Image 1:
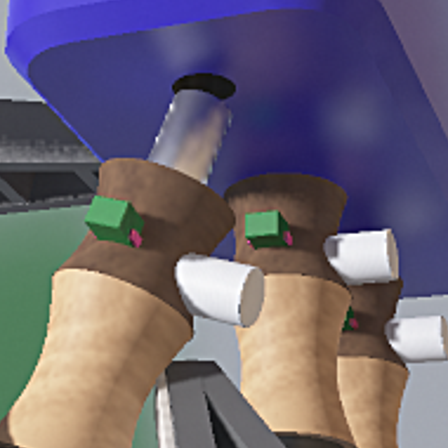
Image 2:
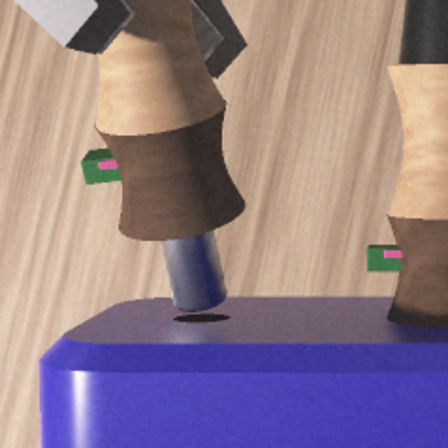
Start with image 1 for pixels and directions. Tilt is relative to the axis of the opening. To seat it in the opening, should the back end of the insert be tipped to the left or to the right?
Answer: right
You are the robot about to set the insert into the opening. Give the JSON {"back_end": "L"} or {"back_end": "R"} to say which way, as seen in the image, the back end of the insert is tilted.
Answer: {"back_end": "L"}
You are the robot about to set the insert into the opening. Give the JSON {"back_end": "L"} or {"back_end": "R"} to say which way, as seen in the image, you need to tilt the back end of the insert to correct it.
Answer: {"back_end": "R"}
